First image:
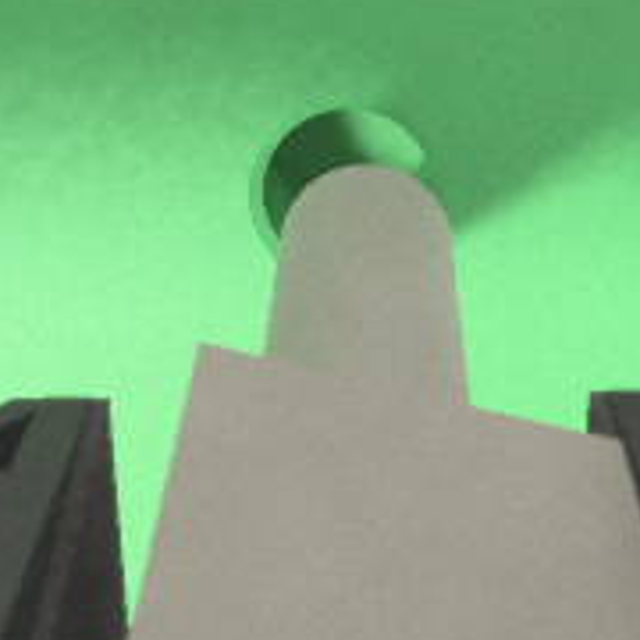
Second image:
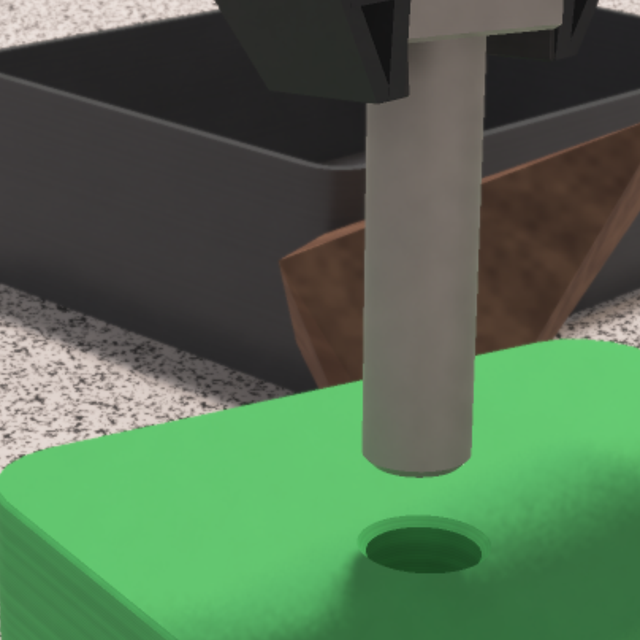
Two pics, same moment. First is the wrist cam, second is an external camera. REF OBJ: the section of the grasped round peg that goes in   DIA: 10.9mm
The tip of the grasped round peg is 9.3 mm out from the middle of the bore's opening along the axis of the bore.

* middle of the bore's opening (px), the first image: [347, 195]
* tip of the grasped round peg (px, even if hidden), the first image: [366, 241]
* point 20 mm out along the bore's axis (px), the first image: [349, 284]
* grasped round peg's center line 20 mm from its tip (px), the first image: [363, 361]
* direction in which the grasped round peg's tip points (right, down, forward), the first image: [0.01, -0.38, 0.93]
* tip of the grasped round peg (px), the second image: [416, 461]
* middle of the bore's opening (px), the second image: [424, 543]
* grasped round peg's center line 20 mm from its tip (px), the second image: [421, 266]
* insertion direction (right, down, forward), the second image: [-0.05, 0.90, 0.44]
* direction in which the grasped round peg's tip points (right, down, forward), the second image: [-0.04, 0.91, 0.40]
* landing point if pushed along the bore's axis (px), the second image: [412, 545]
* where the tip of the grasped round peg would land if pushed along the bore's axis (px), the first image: [364, 203]
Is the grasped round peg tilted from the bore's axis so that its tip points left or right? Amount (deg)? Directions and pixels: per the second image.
1° right
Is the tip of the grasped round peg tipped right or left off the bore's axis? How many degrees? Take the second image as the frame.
1° right
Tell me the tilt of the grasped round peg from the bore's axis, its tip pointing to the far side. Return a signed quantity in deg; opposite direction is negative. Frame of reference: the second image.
-2
